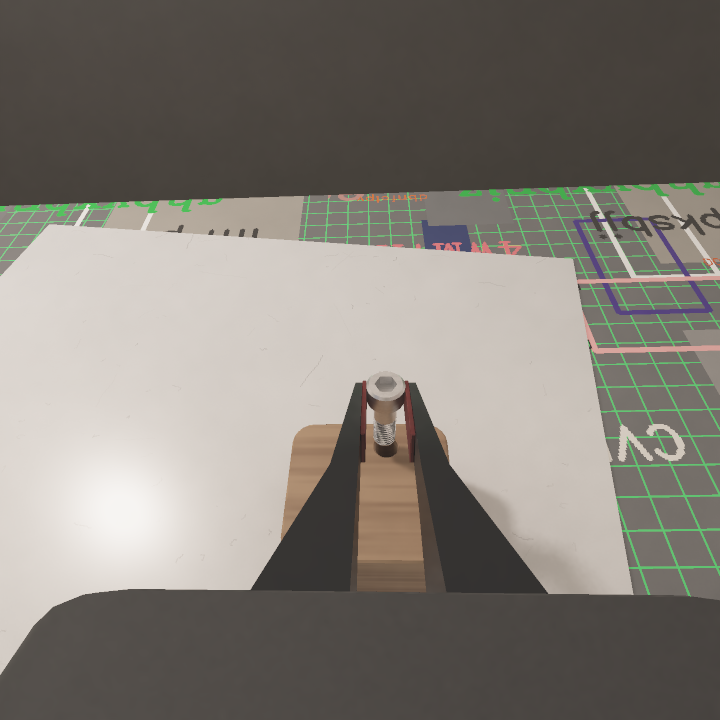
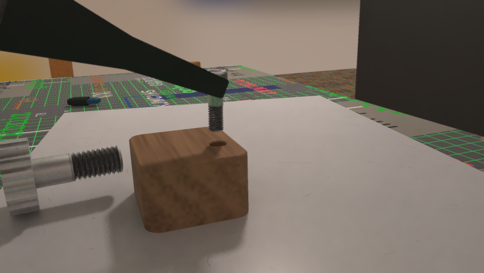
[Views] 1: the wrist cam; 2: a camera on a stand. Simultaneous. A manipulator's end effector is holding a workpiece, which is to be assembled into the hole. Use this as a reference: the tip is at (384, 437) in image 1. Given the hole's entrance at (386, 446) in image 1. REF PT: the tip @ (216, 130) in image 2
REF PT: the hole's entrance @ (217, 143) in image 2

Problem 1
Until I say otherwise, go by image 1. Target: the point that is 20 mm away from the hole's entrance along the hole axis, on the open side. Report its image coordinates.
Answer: (386, 415)
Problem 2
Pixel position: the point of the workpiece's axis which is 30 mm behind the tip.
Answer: (385, 384)
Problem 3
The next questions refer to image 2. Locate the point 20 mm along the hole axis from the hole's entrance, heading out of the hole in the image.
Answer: (216, 105)
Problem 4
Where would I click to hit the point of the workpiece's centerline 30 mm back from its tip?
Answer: (215, 71)
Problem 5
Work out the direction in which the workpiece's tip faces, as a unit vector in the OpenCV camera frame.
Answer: [0.00, 0.96, 0.29]
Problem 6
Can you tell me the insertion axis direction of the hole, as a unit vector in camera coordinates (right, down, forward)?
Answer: [0.02, 0.96, 0.29]
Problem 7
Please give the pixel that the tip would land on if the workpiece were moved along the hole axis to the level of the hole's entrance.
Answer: (216, 143)
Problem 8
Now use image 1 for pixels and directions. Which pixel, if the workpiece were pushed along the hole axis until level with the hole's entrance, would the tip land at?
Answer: (384, 447)
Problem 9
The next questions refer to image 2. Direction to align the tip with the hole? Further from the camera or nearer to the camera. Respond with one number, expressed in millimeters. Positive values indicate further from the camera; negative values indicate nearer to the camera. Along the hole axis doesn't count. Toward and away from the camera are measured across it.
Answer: -0.6
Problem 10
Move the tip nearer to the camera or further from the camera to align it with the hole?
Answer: Nearer
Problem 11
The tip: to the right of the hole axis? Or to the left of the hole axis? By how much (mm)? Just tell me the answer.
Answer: Left, 0.6 mm
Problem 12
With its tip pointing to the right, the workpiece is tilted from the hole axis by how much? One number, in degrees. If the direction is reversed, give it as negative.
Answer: -2
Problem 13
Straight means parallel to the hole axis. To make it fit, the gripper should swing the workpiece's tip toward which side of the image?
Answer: Right
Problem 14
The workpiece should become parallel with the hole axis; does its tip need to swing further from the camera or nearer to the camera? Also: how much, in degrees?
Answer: 0 degrees
